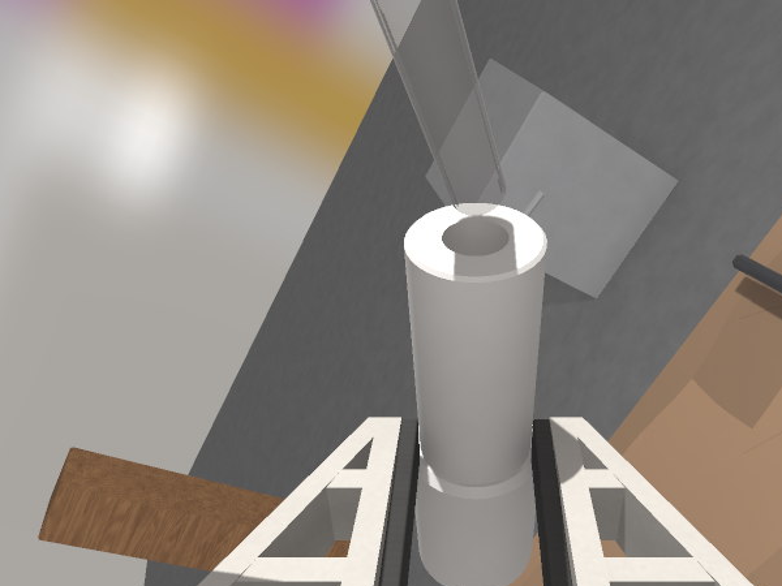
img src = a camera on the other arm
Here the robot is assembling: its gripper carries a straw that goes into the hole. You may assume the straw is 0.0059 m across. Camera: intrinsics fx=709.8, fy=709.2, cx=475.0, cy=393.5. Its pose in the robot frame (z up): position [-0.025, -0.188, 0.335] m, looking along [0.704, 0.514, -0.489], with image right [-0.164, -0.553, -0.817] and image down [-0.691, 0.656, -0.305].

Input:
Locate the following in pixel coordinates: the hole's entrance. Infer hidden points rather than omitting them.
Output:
(475, 237)

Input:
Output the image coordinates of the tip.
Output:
(477, 190)

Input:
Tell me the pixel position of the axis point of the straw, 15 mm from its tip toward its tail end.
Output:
(442, 85)

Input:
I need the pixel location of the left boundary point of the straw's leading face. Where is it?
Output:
(449, 194)

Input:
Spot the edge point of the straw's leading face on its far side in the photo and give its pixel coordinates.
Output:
(475, 167)

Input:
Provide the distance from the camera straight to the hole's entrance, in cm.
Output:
7.4 cm

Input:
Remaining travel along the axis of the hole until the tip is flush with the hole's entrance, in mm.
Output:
3 mm

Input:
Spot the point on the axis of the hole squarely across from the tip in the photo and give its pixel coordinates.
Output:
(475, 208)

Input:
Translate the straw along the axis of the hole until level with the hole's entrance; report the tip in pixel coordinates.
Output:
(477, 219)

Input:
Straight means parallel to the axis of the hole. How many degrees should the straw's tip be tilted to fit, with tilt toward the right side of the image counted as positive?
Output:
-11.3°

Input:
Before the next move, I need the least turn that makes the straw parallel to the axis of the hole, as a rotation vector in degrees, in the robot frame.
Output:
[16, 14, 20]

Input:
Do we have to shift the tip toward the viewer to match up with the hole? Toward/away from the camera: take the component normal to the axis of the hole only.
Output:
Yes

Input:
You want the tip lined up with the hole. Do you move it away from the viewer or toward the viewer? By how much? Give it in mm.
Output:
3 mm toward

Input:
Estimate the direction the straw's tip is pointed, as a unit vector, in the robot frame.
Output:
[0.41, 0.58, -0.71]

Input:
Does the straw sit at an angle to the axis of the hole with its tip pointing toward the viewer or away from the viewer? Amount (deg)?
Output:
26.9° away
